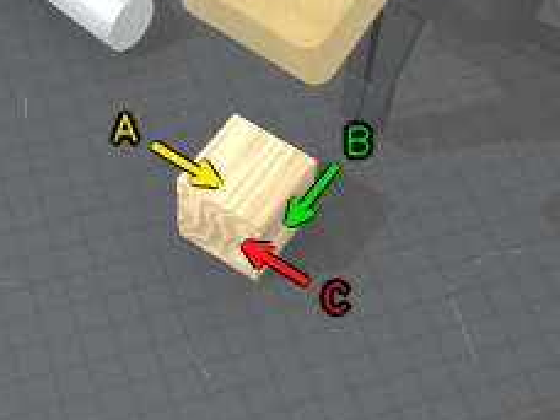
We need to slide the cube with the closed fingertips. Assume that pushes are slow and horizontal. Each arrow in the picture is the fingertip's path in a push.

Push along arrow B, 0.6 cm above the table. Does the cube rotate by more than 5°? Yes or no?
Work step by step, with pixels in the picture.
The push goes from (335, 166) to (290, 222).
In the picture, it goes mostly down.
The center of mass is at (245, 198). Projected to the push's height, it's at (244, 215).
The push's line passes right of the center of mass.
Pushing down, right of the center of mass, turns it clockwise.
Answer: Yes
